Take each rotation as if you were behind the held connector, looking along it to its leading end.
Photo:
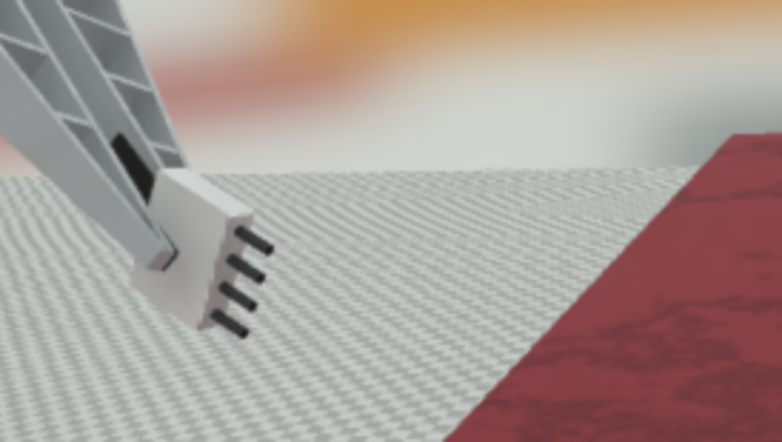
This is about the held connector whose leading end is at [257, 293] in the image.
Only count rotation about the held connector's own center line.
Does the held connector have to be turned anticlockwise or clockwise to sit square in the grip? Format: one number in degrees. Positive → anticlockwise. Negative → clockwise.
15
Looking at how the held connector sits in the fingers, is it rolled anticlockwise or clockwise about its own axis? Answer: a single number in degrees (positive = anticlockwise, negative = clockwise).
-15
